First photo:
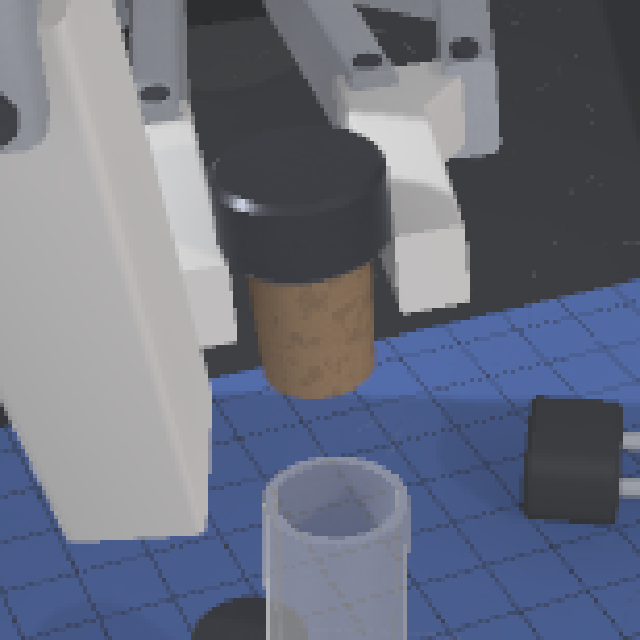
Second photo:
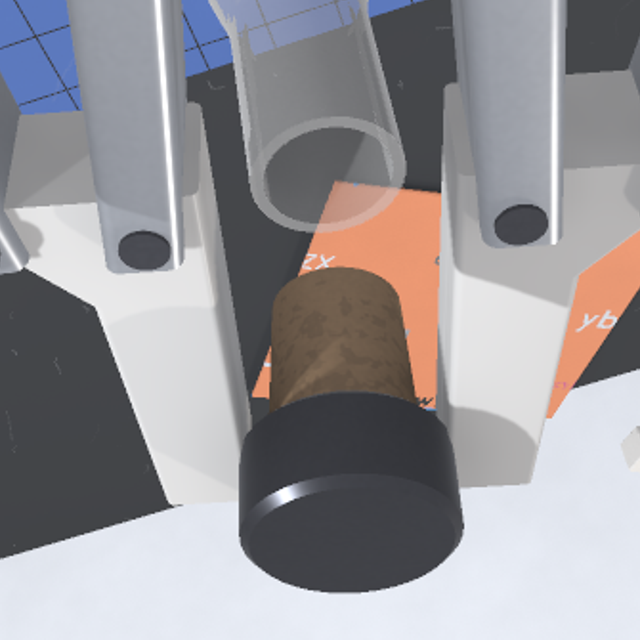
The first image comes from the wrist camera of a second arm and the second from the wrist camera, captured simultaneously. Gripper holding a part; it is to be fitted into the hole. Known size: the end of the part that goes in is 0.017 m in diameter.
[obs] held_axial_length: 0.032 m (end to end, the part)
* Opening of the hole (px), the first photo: (336, 499)
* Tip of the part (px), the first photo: (319, 365)
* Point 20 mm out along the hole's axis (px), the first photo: (335, 384)
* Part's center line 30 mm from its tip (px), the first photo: (298, 179)
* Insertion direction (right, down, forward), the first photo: [-0.01, 0.88, 0.47]
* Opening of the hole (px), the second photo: (328, 177)
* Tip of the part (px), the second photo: (336, 309)
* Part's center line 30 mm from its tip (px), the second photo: (350, 524)
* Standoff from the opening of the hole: 23.4 mm
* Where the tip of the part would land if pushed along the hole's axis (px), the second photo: (312, 179)
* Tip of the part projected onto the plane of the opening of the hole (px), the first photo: (321, 501)
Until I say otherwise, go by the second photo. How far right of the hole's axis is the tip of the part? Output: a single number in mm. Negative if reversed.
-2.2
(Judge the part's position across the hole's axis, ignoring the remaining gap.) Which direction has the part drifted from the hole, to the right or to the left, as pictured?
It has drifted to the left.
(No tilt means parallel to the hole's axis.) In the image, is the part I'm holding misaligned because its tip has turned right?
Yes
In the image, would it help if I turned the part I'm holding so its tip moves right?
No
